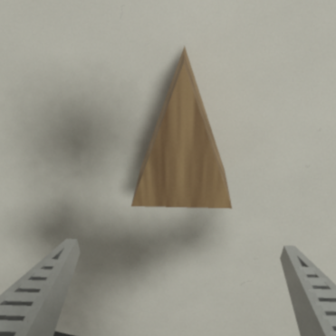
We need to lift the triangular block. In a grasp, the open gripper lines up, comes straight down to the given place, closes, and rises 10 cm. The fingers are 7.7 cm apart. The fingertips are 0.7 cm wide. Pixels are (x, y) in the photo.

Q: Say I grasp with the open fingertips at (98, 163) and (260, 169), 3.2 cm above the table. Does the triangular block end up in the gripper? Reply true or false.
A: true
